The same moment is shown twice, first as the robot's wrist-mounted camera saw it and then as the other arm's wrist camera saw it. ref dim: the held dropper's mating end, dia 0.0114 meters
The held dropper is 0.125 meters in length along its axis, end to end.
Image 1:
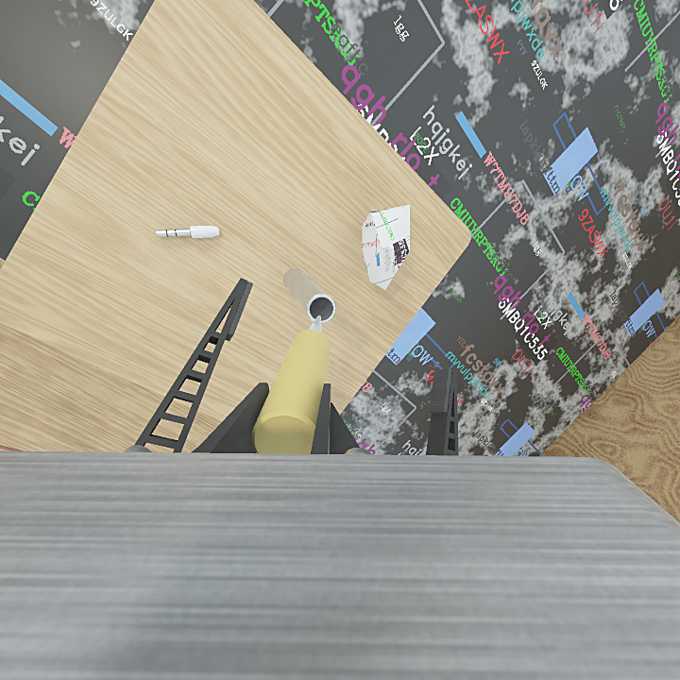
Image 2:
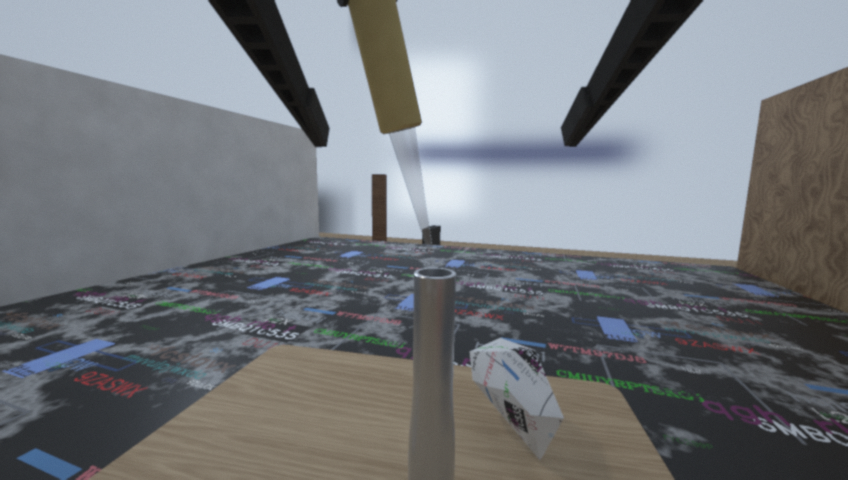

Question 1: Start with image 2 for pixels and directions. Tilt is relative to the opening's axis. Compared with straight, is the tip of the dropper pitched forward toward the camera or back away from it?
The tip is pitched back away from the camera.
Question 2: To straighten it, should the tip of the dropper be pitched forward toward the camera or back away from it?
The tip should be pitched forward toward the camera.
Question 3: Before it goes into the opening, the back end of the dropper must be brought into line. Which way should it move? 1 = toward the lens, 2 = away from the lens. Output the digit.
2
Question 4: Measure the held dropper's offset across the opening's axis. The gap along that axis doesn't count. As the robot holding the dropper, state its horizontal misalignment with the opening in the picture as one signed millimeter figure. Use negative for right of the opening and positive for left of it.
+2 mm
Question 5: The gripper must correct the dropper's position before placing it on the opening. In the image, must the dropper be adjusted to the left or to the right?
To the right
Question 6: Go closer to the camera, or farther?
Farther.
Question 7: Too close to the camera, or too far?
Too close.
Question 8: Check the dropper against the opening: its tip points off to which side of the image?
Right
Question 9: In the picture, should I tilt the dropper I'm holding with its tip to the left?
Yes
